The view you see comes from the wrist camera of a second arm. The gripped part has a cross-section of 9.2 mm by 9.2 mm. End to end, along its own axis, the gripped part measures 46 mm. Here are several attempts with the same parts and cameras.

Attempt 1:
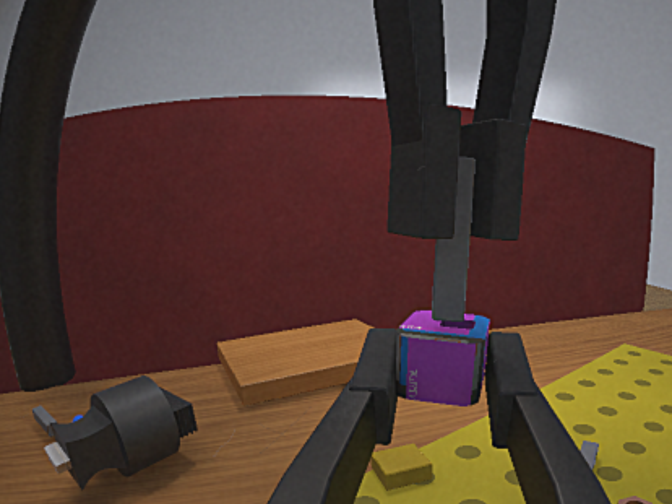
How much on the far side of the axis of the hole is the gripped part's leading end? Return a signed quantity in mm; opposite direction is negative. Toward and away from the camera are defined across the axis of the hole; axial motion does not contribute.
-8
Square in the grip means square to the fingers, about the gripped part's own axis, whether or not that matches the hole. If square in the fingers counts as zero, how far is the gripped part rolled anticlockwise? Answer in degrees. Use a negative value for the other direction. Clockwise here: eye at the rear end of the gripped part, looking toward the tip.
-31
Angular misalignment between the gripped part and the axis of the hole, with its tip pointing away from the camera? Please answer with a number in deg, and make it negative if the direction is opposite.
0
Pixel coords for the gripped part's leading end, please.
(447, 317)
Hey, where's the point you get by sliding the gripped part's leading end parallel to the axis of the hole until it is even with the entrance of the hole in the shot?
(446, 329)

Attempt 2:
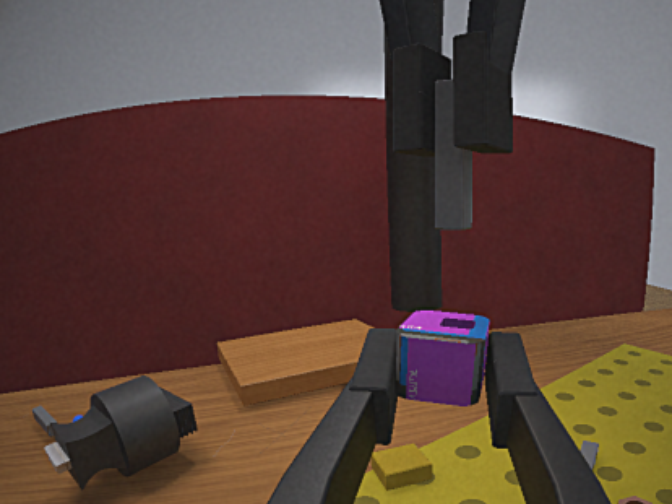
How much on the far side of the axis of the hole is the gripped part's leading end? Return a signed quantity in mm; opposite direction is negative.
3
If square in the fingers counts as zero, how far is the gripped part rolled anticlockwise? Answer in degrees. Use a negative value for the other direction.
9
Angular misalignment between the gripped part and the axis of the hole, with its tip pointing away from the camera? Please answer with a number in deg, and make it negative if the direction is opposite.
0
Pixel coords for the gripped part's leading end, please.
(453, 229)
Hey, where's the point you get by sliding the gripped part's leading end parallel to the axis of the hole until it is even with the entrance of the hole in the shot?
(447, 320)

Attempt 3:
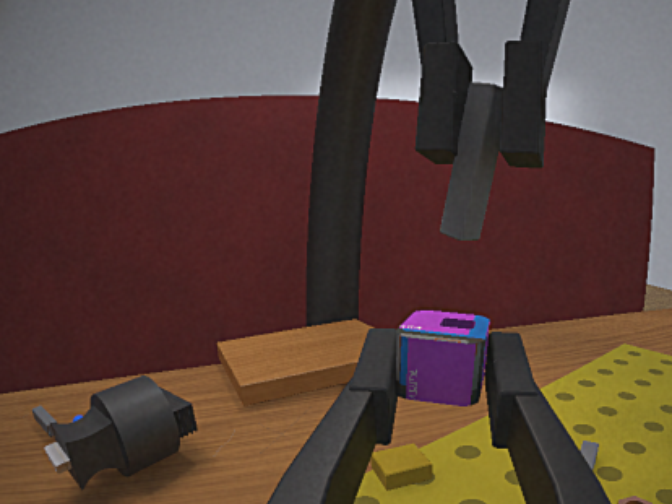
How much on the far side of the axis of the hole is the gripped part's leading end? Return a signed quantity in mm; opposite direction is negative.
0
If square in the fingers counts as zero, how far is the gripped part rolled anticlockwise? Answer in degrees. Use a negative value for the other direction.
-27
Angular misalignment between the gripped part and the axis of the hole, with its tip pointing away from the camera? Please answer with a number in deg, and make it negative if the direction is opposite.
8
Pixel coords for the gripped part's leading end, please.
(459, 236)
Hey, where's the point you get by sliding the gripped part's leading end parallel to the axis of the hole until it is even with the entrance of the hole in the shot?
(453, 322)

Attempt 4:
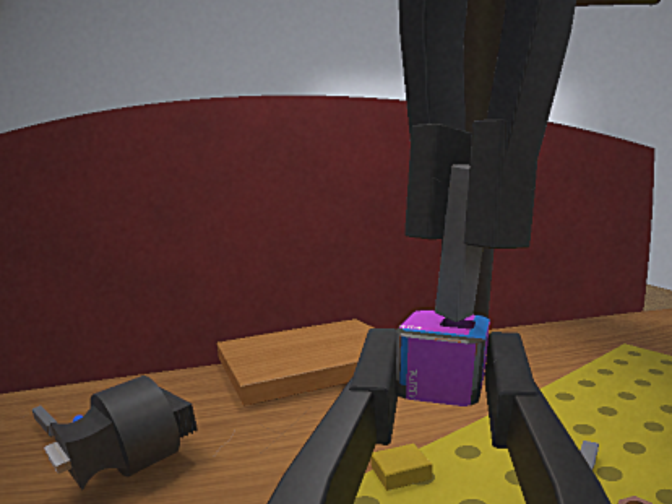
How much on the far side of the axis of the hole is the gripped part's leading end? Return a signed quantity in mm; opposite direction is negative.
2
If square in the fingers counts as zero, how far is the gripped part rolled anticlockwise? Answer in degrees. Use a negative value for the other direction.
1
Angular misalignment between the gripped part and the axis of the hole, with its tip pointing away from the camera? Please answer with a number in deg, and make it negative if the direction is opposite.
9
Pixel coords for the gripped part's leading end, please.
(453, 314)
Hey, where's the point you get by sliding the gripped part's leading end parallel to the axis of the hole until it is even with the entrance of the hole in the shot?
(453, 321)

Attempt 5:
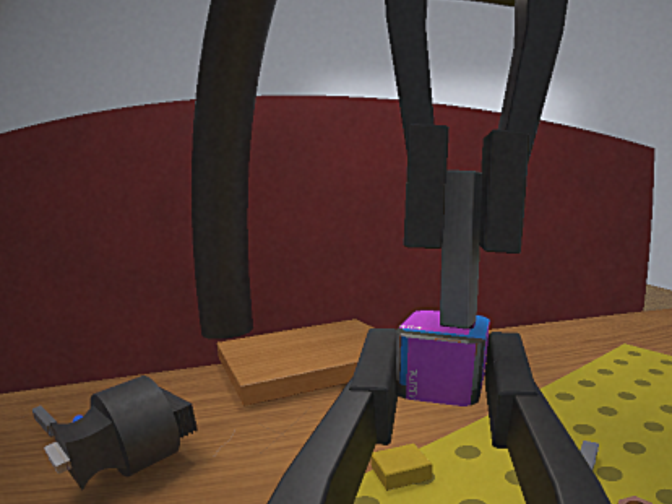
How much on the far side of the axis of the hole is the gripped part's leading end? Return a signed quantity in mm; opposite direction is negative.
-2
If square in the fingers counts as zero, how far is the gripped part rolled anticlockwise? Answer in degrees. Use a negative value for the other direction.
-24
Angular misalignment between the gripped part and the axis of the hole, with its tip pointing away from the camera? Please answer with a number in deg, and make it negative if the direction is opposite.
2
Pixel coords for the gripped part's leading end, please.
(458, 323)
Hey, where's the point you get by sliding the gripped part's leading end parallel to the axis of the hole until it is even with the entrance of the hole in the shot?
(458, 325)

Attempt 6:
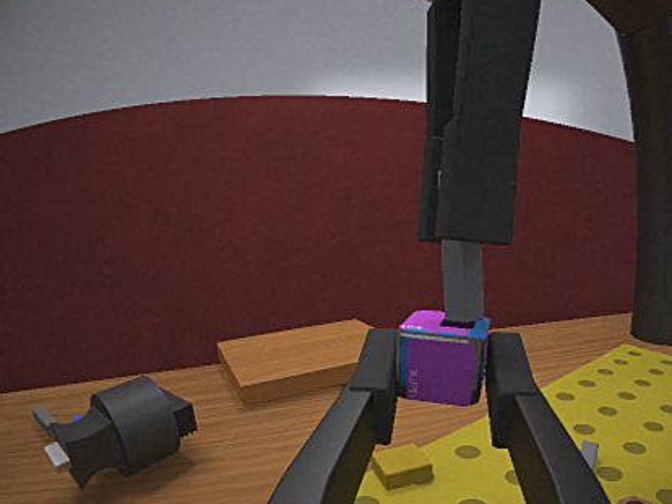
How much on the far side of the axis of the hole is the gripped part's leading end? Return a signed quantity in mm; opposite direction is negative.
-1
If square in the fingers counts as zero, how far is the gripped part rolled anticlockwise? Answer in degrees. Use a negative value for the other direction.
31
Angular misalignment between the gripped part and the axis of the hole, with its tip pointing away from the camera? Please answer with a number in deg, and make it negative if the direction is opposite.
-6
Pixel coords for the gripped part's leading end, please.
(464, 320)
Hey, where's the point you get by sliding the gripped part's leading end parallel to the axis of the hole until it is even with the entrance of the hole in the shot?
(464, 324)

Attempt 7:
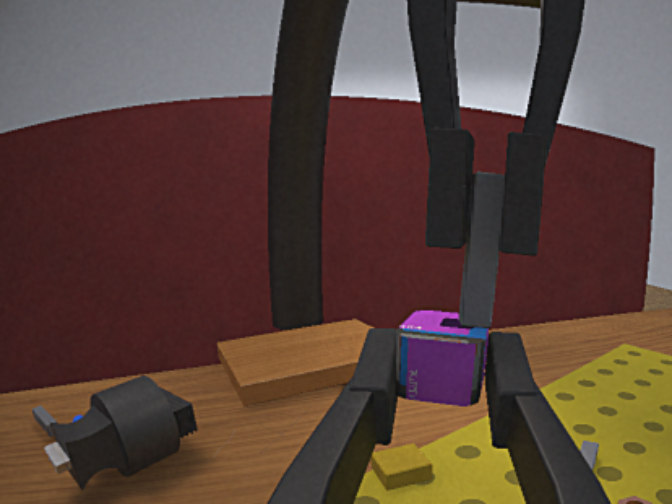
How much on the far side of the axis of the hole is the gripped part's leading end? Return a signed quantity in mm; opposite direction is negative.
0
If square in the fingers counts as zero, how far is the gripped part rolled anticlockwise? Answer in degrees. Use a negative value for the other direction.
13
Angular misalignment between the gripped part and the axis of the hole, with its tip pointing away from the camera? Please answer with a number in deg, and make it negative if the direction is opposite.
-1
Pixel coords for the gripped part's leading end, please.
(474, 324)
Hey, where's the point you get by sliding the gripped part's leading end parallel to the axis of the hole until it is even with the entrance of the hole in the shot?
(474, 325)
